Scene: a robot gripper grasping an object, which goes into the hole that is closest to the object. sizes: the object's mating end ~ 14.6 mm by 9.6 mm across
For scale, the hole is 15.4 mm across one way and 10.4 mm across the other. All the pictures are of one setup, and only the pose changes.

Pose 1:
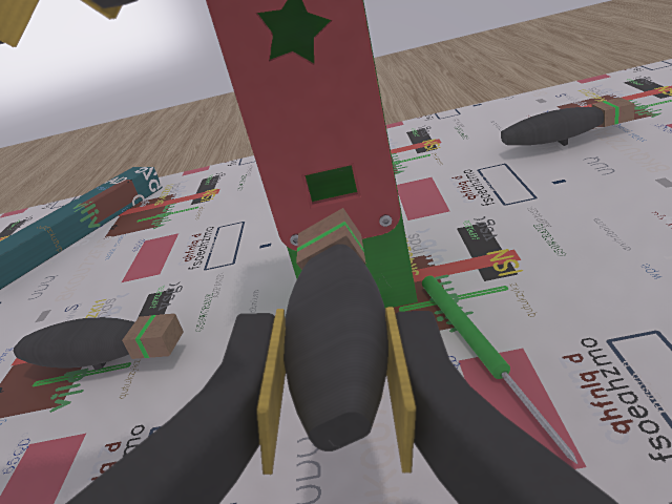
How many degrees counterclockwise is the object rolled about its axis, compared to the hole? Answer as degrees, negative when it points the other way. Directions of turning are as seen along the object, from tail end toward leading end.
19

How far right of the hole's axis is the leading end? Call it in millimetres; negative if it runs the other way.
-1.4

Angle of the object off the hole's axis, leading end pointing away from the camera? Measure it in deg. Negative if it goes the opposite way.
0

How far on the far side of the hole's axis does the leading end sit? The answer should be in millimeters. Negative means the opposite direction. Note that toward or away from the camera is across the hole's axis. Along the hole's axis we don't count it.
2.4

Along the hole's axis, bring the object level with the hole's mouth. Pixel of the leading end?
(327, 193)

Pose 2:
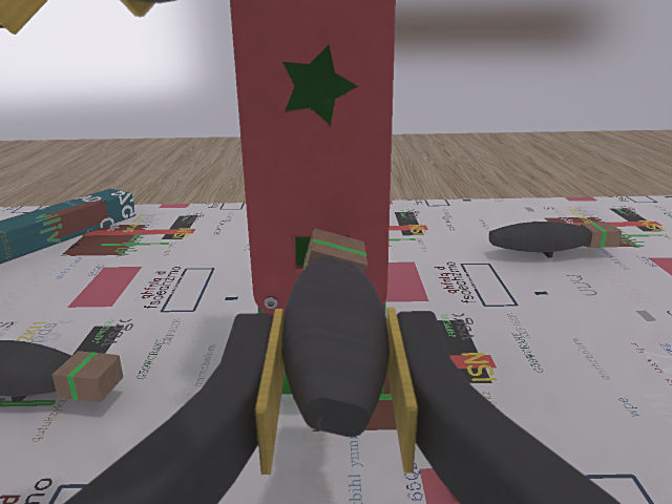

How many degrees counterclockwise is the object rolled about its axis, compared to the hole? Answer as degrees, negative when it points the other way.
-17

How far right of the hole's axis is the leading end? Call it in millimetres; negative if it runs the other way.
3.9

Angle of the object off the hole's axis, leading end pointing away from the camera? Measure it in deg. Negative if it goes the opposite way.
0

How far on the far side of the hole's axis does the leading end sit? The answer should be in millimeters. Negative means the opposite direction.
-4.8

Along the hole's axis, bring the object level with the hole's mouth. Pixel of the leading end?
(334, 239)

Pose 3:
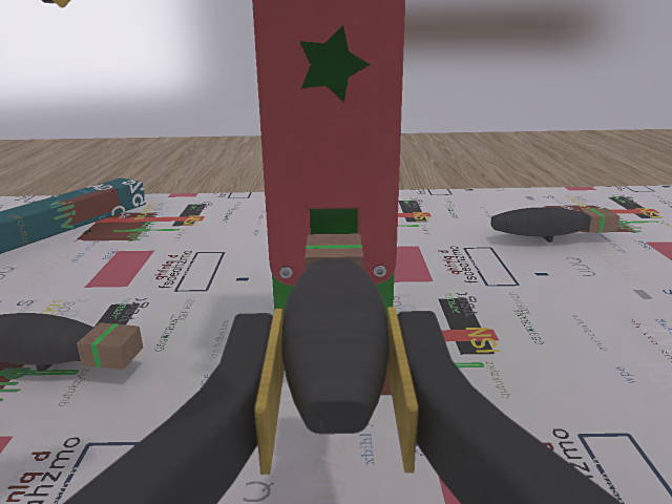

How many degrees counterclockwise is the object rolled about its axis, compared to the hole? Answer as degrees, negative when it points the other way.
0

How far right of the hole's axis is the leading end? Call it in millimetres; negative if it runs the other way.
0.0

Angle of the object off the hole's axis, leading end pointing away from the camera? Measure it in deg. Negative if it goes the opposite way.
0

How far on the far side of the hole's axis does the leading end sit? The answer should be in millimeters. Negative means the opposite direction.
0.0

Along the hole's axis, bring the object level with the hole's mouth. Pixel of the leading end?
(333, 224)
